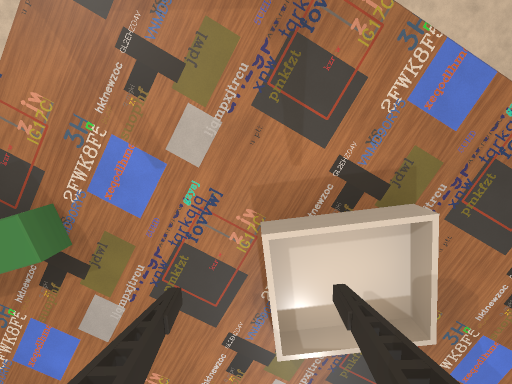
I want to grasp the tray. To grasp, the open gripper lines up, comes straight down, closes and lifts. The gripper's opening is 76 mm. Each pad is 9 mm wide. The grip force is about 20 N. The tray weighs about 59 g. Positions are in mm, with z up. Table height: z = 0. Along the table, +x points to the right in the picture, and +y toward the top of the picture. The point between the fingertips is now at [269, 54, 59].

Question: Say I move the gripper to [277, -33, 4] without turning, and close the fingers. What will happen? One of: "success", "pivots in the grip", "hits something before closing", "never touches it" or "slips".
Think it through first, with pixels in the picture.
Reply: Open fingertips: [218, 352] and [314, 350]
Their height above the table: 4 mm
Way in: clear.
Between the pads: nothing. They close 8 mm to the side of it.
Answer: never touches it
